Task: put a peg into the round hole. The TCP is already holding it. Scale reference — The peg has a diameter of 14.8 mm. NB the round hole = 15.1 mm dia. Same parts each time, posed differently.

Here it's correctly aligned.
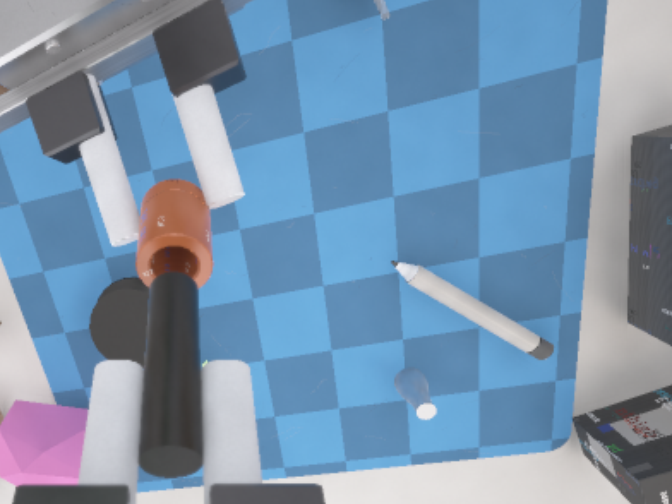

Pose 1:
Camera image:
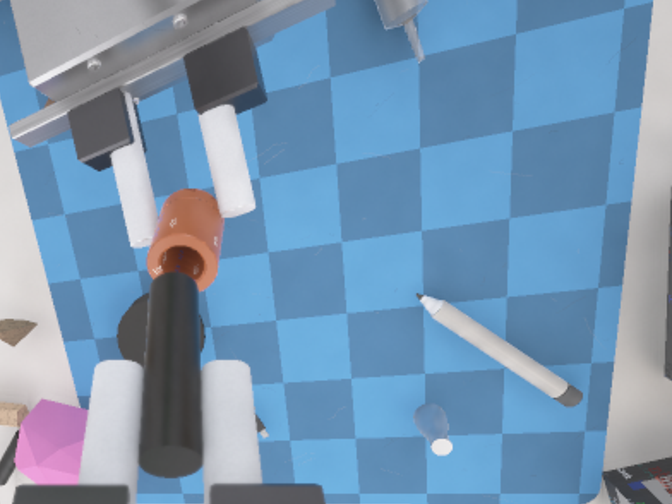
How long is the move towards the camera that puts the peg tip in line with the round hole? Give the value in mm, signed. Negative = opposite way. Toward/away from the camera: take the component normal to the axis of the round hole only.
-5.9
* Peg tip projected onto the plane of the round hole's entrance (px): [182, 251]
